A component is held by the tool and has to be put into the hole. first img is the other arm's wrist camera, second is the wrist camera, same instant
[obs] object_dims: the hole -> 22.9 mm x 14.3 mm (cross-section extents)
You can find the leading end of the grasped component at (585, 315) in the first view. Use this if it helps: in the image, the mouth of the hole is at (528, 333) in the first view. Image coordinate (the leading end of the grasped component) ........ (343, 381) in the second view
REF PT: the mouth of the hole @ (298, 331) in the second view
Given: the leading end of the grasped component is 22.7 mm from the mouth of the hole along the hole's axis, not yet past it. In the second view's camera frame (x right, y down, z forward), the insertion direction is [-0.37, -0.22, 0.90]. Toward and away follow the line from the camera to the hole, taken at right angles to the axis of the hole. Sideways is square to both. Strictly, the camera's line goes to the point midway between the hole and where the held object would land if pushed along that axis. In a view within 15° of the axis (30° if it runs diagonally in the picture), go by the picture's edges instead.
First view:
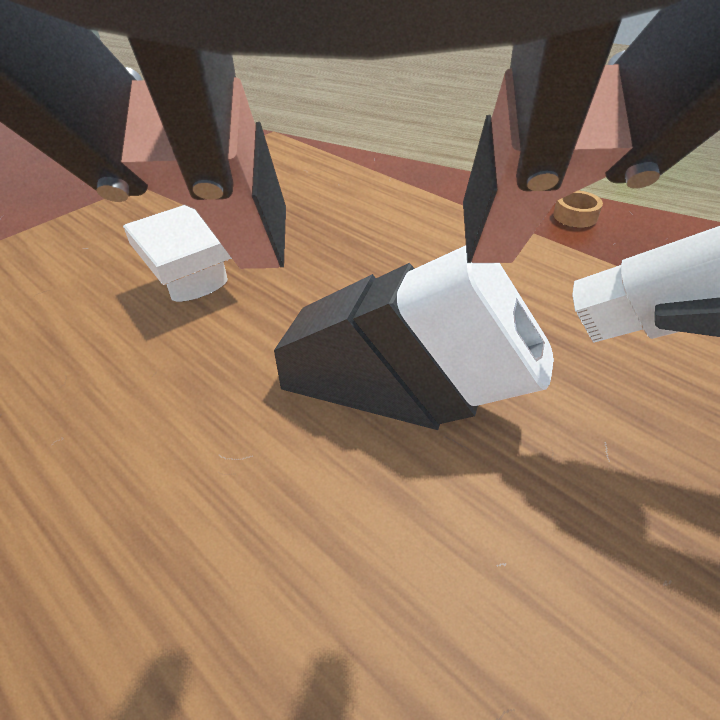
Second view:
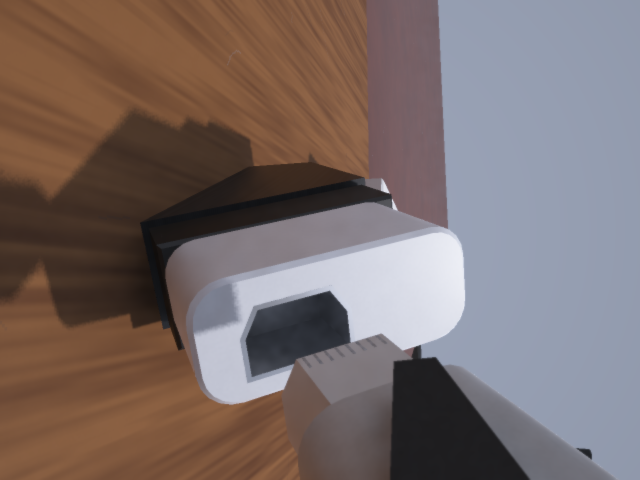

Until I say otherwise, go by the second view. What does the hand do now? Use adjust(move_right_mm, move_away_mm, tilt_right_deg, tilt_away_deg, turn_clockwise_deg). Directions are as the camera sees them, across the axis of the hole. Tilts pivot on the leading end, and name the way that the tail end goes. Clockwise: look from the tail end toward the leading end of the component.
adjust(0.0, 0.0, 0, 1, 0)
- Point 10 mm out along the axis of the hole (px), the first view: (552, 325)
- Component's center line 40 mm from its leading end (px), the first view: (708, 278)
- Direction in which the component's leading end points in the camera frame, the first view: [-0.74, 0.25, 0.63]
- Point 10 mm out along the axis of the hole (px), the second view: (316, 350)
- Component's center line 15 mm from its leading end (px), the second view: (385, 428)
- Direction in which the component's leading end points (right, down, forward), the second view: [-0.37, -0.21, 0.91]
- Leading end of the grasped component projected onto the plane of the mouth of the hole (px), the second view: (298, 331)
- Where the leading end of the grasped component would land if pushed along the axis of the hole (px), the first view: (528, 333)
